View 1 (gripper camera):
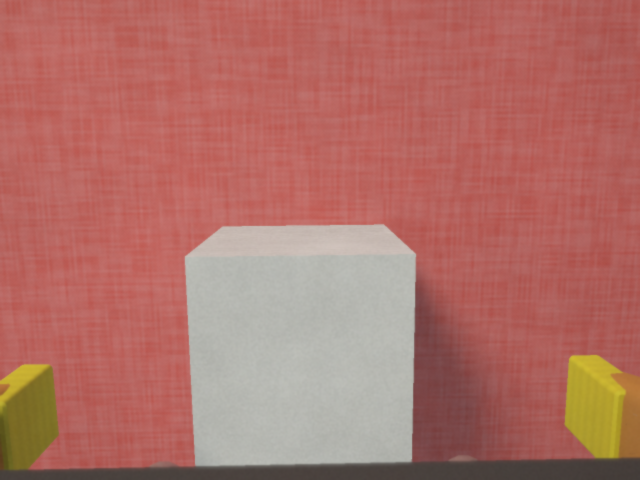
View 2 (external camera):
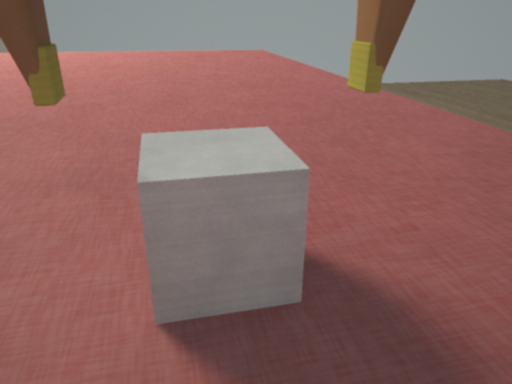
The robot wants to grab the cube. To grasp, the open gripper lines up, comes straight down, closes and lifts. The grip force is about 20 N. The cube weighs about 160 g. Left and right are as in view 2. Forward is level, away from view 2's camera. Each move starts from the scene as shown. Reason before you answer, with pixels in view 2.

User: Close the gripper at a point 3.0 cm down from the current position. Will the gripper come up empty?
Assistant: Open fingertips: [77, 182] and [347, 161]
Their height above the table: 4.6 cm
Way in: clear.
The fingers overlap it by 1.0 cm from their tips.
Width at the pads: 5.5 cm
Once gripped, the pads press on it head-on.
Weight: about 160 g
Center of mass: [217, 213], 0.2 cm horizontally from the middle of where it's gripped
The pads can hold that.
Answer: No.

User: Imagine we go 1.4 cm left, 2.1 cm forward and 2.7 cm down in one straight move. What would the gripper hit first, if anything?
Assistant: Path of the gripper's tip: [220, 94] to [193, 148]
Height above the table: 7.6 cm to 4.9 cm
Nothing is in the way.
Answer: Nothing

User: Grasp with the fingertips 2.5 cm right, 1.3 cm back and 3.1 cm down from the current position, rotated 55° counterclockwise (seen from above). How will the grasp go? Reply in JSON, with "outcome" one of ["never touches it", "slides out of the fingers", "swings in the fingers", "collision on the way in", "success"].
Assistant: Open fingertips: [223, 263] and [322, 145]
Their height above the table: 4.5 cm
Way in: clear.
The fingers overlap it by 1.1 cm from their tips.
They meet a corner or a slope.
That's too steep for friction to hold.
Answer: {"outcome": "slides out of the fingers"}

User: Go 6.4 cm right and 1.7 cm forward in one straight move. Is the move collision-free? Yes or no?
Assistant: Path of the gripper's tip: [220, 94] to [380, 88]
Height above the table: 7.6 cm to 7.6 cm
Nothing is in the way.
Answer: Yes

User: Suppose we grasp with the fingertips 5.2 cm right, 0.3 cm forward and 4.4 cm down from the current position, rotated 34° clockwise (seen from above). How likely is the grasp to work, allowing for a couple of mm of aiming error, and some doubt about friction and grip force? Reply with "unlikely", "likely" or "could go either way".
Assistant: Open fingertips: [229, 182] and [492, 222]
Their height above the table: 3.2 cm
Way in: a finger hits the cube at [208, 136].
Answer: unlikely

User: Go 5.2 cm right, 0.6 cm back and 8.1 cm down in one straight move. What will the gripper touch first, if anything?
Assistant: Path of the gripper's tip: [220, 94] to [343, 284]
Height above the table: 7.6 cm to -0.5 cm
After 4.6 cm, a finger hits the cube at [144, 214].
Answer: The cube

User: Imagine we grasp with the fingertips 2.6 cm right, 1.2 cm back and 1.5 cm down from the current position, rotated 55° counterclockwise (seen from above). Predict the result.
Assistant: Open fingertips: [226, 205] and [327, 112]
Their height above the table: 6.1 cm
Way in: clear.
Between the pads: nothing. They close 0.5 cm short of it.
Answer: The fingers miss it, and close on air.

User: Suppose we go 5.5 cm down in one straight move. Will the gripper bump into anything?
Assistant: Path of the gripper's tip: [220, 94] to [224, 226]
Height above the table: 7.6 cm to 2.1 cm
Nothing is in the way.
Answer: No.
